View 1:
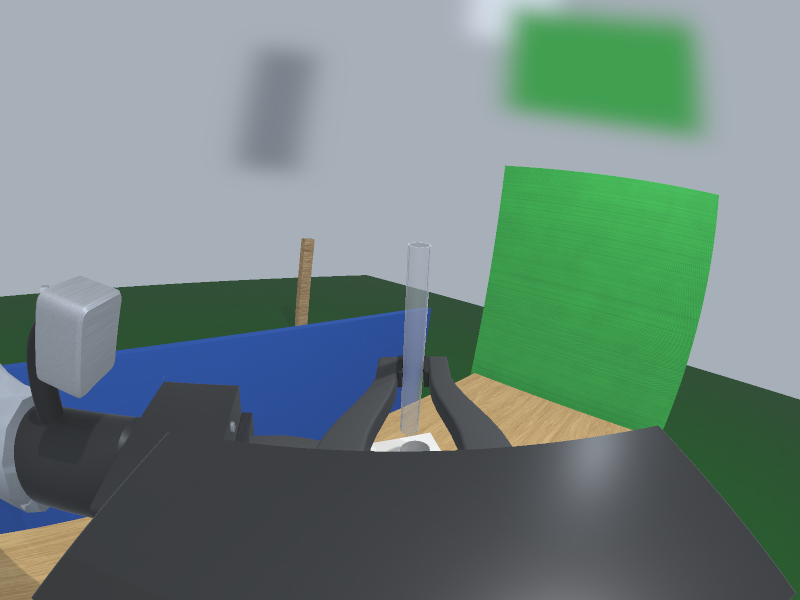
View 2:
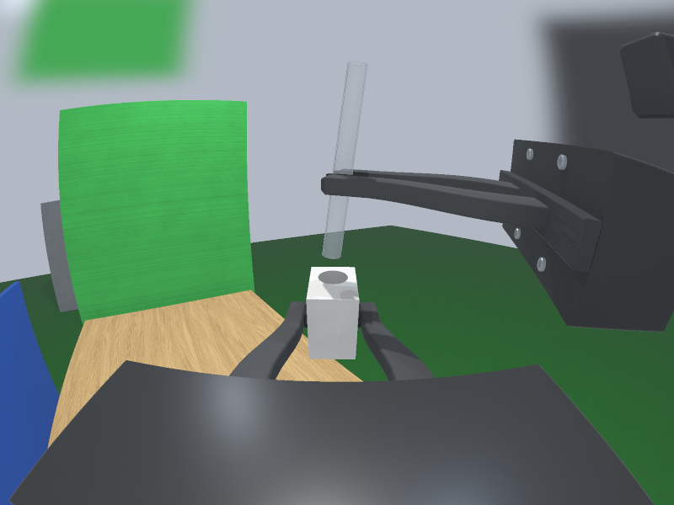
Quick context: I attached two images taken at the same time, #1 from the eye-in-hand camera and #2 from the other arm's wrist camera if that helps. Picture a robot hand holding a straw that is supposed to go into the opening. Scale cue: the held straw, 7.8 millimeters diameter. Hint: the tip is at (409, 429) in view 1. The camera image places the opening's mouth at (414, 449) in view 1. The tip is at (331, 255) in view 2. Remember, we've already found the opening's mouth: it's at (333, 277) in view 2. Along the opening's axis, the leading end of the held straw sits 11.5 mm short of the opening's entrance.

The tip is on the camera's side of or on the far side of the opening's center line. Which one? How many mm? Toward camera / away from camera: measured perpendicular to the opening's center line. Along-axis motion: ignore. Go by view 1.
far side, 0.1 mm
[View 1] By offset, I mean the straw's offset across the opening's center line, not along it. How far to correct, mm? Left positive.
-2.4 mm
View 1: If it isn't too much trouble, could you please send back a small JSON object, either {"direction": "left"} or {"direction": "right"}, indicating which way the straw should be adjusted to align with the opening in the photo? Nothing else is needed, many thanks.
{"direction": "right"}
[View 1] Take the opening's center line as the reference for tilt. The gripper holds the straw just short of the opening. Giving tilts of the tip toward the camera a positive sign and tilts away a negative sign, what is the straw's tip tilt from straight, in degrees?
-6°
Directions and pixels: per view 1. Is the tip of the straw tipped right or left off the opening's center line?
left
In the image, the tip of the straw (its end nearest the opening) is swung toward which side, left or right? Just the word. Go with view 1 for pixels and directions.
left
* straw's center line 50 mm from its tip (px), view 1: (415, 324)
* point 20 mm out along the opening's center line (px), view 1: (414, 412)
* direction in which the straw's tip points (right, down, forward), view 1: [-0.03, 0.93, 0.37]
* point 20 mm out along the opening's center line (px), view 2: (333, 234)
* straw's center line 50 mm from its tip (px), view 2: (347, 134)
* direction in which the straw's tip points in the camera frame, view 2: [-0.13, 0.92, 0.36]
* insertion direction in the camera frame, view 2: [-0.01, 0.92, 0.39]
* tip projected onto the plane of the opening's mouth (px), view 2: (331, 279)
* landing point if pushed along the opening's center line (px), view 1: (409, 449)
